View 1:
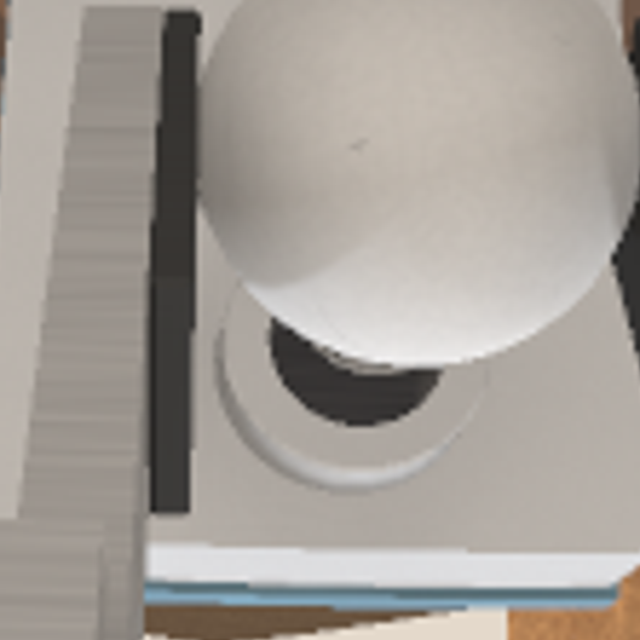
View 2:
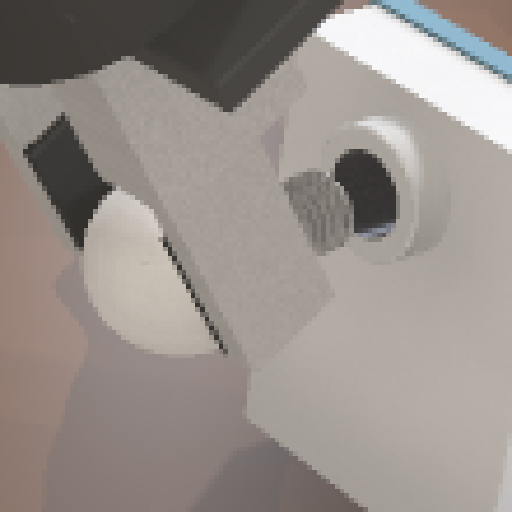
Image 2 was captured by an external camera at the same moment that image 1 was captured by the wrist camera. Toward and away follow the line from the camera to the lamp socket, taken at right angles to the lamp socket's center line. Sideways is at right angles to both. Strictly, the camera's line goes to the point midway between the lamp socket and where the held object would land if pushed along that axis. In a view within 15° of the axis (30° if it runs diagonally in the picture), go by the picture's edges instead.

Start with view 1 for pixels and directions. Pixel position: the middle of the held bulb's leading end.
[375, 298]

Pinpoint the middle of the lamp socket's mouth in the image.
[358, 340]

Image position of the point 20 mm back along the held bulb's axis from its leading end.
[400, 206]

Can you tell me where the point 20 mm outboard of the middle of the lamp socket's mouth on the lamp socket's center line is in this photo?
[397, 258]

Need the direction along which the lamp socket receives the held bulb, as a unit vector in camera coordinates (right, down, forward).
[-0.07, 0.48, 0.87]

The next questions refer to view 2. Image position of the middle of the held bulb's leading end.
[324, 209]

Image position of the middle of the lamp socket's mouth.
[365, 194]

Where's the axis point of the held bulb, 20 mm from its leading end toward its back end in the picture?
[233, 241]

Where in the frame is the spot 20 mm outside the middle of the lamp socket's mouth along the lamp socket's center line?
[269, 221]

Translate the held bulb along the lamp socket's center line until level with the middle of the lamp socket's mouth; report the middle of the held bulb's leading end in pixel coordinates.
[363, 198]

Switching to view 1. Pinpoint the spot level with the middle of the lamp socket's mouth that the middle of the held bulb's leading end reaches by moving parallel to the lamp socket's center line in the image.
[361, 329]

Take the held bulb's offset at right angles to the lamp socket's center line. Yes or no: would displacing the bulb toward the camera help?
Yes

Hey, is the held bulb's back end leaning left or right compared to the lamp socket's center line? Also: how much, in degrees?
3.4° left

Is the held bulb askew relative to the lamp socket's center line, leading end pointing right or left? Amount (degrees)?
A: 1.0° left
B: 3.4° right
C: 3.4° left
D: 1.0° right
B

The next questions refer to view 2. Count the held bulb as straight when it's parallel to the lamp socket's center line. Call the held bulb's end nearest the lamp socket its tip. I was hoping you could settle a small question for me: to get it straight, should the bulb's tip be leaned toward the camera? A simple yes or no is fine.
Yes
